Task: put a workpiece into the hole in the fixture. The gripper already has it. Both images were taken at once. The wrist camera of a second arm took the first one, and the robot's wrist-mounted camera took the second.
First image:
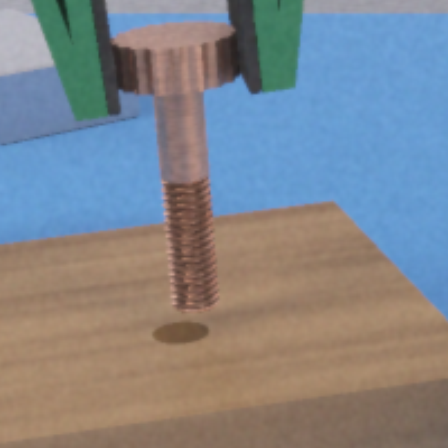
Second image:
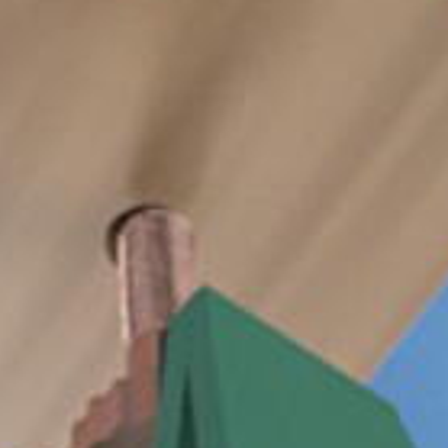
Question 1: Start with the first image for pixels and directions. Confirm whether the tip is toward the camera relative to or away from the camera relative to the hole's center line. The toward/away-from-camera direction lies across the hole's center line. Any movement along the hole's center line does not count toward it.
Away
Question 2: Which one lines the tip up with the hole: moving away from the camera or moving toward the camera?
Toward
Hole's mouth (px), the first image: (180, 332)
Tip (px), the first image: (195, 304)
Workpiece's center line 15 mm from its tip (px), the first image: (183, 162)
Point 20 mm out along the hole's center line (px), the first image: (165, 142)
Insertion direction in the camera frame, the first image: [0.09, 0.92, 0.38]
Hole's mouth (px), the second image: (147, 241)
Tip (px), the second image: (157, 239)
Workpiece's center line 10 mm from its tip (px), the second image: (163, 323)
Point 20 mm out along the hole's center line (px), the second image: (155, 413)
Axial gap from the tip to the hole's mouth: 2.7 mm
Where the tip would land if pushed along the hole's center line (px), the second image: (156, 219)
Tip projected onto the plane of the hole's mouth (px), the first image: (197, 328)
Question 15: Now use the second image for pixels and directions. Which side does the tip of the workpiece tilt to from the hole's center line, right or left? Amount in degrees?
0°
